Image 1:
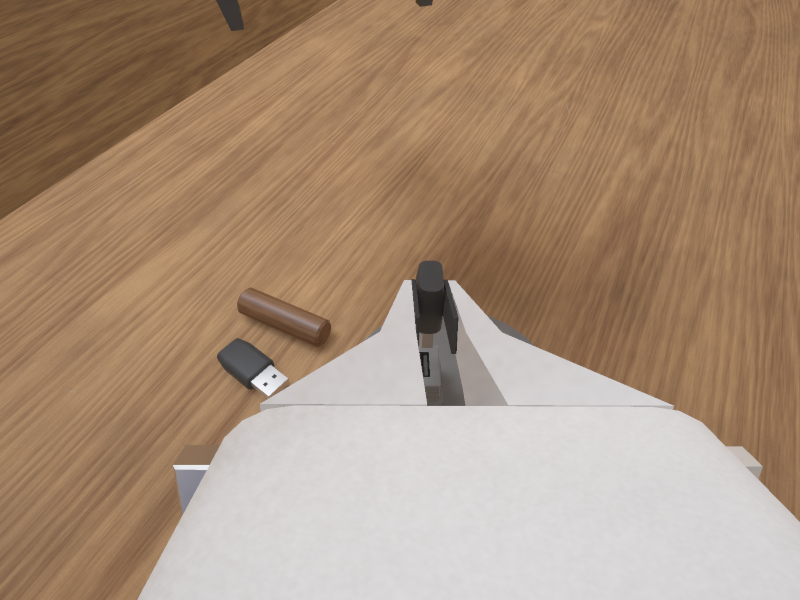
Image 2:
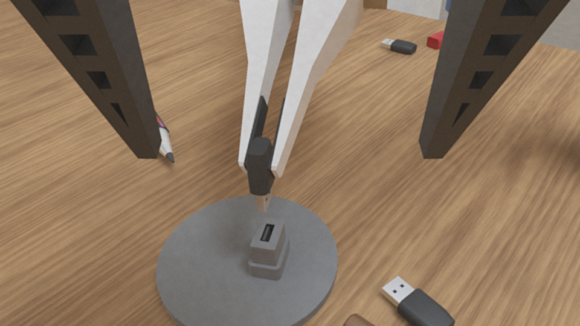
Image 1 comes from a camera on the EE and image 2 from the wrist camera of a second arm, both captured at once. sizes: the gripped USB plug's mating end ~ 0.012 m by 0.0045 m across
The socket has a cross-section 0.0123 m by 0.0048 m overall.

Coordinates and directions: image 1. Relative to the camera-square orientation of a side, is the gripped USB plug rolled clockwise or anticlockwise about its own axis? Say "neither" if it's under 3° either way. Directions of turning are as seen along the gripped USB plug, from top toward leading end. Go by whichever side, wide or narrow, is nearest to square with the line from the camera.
Anticlockwise

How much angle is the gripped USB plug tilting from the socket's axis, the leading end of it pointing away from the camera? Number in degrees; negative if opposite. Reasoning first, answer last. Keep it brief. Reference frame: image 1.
If it were straight, the gripped USB plug would be seen about 36° from end-on
It's seen about 36° from end-on
Its top leans 36 - 36 = 0°
Answer: 0

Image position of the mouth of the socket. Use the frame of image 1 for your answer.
(423, 364)

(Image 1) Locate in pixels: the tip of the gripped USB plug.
(426, 335)

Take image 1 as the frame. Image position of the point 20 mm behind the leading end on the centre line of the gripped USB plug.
(428, 302)

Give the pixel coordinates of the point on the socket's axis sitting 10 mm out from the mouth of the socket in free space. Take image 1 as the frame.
(424, 350)

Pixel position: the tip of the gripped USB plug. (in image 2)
(264, 203)

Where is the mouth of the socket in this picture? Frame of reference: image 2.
(267, 232)

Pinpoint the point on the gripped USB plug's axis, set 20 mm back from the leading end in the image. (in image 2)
(261, 171)

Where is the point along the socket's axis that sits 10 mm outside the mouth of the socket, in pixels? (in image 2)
(266, 218)

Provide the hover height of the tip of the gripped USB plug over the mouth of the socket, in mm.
20.2

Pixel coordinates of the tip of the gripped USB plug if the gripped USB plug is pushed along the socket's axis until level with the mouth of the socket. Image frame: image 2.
(267, 232)

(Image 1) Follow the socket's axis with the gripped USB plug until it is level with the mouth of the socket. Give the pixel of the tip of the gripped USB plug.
(423, 364)

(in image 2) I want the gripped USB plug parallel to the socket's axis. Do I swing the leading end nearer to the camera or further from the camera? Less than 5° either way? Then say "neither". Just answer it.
neither
